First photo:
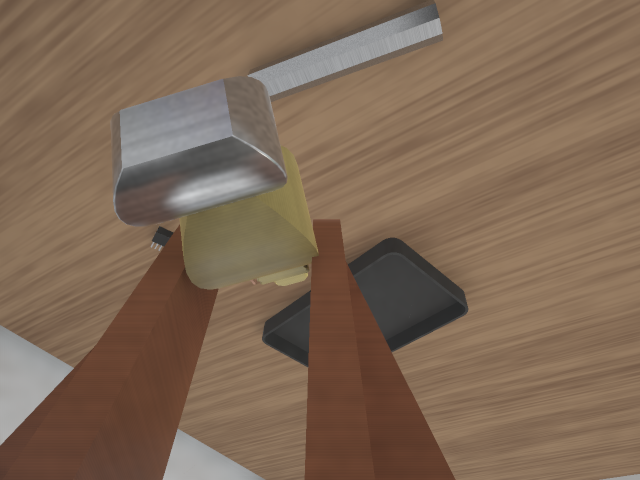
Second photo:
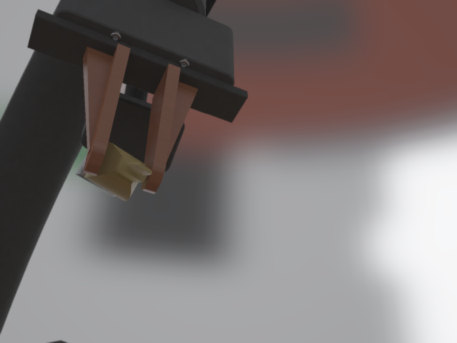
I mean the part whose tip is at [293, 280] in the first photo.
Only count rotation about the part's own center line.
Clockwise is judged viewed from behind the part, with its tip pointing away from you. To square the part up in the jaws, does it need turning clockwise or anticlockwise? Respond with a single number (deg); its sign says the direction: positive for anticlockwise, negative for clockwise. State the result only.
-13
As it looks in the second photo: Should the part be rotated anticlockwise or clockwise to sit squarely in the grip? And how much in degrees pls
13° anticlockwise
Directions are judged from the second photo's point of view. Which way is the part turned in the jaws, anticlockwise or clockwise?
clockwise
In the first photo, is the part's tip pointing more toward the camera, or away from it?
away
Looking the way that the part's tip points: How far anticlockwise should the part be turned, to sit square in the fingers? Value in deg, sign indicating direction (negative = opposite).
-13
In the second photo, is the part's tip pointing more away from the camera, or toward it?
toward
